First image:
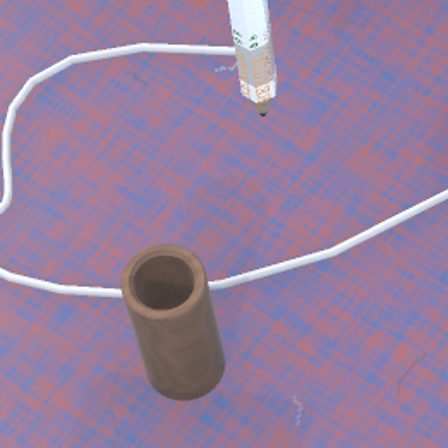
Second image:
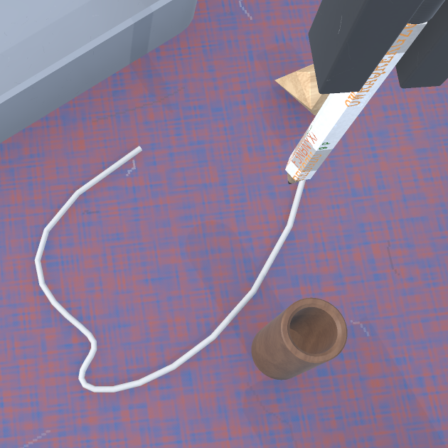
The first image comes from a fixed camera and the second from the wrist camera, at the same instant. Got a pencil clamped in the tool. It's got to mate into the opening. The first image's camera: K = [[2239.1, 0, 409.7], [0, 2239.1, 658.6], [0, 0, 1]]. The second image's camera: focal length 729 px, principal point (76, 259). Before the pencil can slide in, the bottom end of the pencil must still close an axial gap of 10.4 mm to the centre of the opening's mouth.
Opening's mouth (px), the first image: (163, 280)
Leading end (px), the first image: (263, 115)
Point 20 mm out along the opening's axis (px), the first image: (151, 233)
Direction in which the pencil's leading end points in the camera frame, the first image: [0.02, 0.35, 0.94]
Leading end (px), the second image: (289, 182)
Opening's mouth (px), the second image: (314, 329)
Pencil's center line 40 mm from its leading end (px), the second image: (335, 117)
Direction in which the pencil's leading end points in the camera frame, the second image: [0.01, 0.29, 0.96]
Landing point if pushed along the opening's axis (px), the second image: (280, 196)
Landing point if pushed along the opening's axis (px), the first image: (267, 141)
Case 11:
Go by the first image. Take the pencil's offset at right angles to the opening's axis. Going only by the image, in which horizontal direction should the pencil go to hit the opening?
Leftward
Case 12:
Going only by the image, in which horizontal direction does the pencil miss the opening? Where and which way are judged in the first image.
Rightward
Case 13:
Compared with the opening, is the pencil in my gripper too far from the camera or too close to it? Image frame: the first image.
It's too far from the camera.
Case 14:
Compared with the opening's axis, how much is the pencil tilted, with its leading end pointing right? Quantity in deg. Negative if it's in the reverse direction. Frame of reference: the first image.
-1
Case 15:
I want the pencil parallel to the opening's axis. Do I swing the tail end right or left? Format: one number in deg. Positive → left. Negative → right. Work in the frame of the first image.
1
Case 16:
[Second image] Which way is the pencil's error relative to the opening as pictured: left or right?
Left
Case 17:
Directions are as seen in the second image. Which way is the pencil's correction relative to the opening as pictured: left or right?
Right
